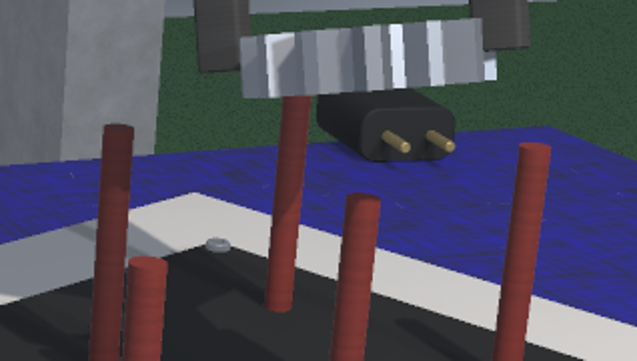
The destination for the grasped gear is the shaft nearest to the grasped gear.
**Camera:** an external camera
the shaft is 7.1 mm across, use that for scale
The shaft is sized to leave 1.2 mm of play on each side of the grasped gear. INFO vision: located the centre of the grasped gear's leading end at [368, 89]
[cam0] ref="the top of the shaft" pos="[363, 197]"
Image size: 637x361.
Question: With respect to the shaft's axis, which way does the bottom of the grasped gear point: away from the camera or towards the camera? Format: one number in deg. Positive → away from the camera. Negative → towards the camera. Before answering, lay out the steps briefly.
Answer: Bottom at [368, 89]
10 mm back along its center line: [365, 38]
If it were straight, that would be at [373, 39]
The difference has a component of 2.1 px away from the camera
At about 1.03 px/mm, that's 2.1 / 1.03 = 2.0 mm
Its back end leans asin(2.0 / 10) = 12° that way, so its bottom points towards the camera
Answer: -12
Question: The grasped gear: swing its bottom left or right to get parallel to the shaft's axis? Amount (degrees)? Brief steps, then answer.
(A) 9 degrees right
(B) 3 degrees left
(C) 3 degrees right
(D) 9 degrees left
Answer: Bottom at [368, 89]
10 mm back along its center line: [365, 38]
If it were straight, that would be at [373, 39]
The difference has a component of 8.4 px left
At about 5.11 px/mm, that's 8.4 / 5.11 = 1.6 mm
Its back end leans asin(1.6 / 10) = 9° that way, so its bottom points right
Answer: D
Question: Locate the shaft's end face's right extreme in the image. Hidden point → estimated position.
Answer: [381, 199]
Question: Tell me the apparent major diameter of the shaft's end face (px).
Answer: 35
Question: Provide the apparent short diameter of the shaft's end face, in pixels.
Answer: 10
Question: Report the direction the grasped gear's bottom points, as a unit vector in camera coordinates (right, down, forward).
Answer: [0.08, 0.99, 0.08]
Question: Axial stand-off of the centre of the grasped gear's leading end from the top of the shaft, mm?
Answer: 23.6 mm
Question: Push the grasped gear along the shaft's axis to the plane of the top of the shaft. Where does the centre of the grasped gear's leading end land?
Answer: [356, 202]
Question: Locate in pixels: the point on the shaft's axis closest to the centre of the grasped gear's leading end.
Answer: [375, 85]
